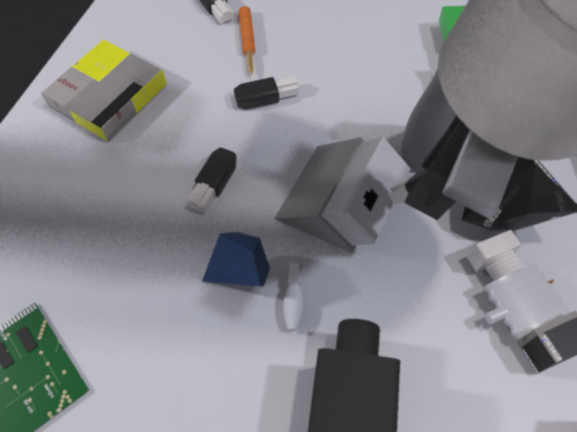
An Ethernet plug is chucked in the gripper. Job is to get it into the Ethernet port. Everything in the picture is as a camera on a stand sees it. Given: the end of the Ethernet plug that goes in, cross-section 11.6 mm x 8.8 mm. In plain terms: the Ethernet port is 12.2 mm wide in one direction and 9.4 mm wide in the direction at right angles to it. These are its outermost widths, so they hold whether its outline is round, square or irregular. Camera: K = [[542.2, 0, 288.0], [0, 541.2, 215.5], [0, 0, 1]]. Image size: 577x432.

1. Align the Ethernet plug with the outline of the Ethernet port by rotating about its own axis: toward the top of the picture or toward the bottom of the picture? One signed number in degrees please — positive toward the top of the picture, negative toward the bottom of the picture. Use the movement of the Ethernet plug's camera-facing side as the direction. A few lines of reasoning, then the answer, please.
Across its leading end, its midline runs from (392, 187) to (401, 201)
Matched to the Ethernet port, that would run from (391, 189) to (402, 199)
So it's rolled about 21° toward the top of the picture
=> -21
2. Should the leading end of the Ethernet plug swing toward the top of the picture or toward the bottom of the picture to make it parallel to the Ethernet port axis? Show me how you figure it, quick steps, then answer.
Leading end at (396, 194)
10 mm back along its center line: (410, 189)
If it were straight, that would be at (411, 192)
The difference has a component of 2.7 px toward the top of the picture
At about 1.88 px/mm, that's 2.7 / 1.88 = 1.4 mm
Its tail end leans asin(1.4 / 10) = 8° that way, so its leading end points toward the bottom of the picture
=> Up
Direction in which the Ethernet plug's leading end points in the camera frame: [-0.53, 0.23, 0.82]
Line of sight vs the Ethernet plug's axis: 47°
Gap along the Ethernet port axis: 17.9 mm
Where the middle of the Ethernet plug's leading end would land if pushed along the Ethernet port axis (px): (373, 198)
